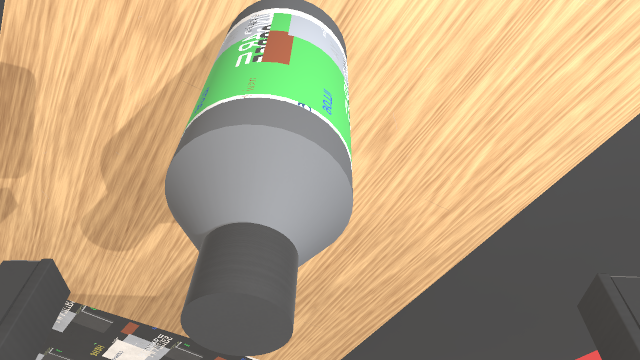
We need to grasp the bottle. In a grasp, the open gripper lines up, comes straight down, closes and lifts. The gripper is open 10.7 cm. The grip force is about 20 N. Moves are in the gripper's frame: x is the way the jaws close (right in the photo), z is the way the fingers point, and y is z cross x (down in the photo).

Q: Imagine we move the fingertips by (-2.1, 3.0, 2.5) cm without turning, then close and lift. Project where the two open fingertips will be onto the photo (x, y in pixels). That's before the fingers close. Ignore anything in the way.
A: (66, 269) and (437, 279)

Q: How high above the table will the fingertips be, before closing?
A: 13.1 cm

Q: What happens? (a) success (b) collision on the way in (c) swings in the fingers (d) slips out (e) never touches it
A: a

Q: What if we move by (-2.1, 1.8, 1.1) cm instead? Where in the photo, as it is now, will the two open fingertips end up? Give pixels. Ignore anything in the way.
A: (24, 282) and (455, 294)

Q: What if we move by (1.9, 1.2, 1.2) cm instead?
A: (178, 269) and (624, 281)

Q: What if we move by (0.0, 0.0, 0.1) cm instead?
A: (65, 270) and (583, 284)
